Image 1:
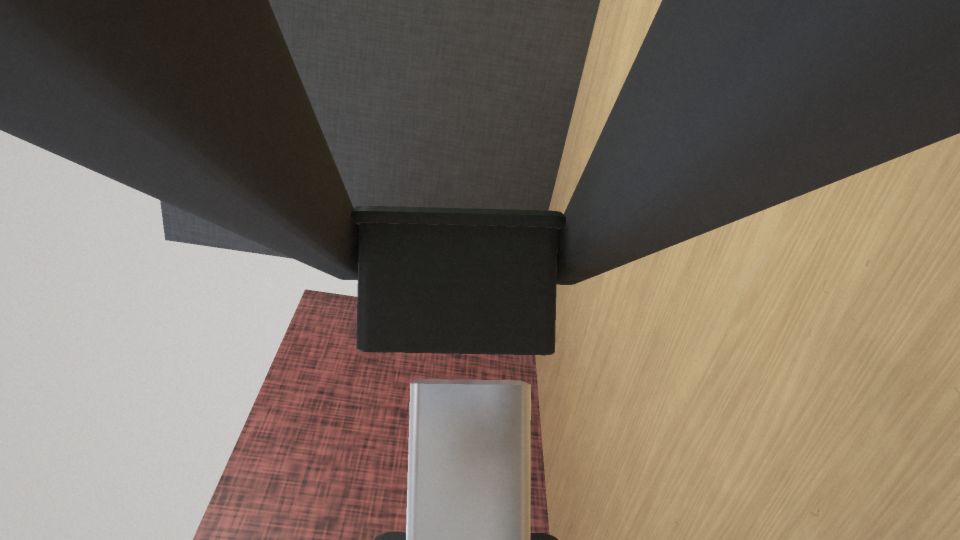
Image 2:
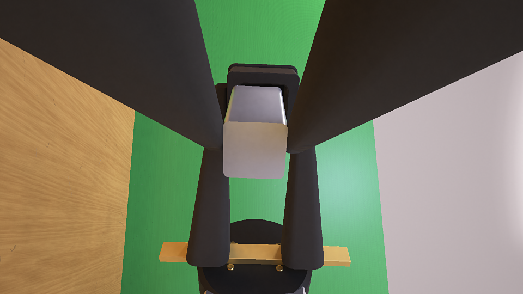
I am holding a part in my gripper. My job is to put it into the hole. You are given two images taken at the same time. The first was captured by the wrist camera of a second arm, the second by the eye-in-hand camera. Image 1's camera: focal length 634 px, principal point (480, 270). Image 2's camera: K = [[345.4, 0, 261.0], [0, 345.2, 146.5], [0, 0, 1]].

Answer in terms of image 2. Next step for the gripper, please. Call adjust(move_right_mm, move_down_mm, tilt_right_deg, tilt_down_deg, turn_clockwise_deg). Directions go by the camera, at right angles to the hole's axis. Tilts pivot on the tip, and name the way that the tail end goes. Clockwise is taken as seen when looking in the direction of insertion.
adjust(2.8, 1.3, 0, -7, 0)

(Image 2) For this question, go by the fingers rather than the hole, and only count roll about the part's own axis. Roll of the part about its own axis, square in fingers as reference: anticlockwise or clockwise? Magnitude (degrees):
0 deg

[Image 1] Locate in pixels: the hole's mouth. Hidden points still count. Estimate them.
(456, 342)

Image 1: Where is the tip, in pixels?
(469, 381)

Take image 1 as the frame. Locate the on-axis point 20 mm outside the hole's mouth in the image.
(453, 445)

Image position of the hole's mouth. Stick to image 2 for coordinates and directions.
(262, 108)

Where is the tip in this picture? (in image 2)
(256, 109)

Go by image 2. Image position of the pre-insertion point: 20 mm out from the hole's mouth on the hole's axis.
(262, 119)

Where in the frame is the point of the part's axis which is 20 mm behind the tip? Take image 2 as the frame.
(255, 127)

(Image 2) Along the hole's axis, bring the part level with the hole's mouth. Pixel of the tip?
(256, 106)

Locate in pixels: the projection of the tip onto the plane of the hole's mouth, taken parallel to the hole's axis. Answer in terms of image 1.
(470, 342)
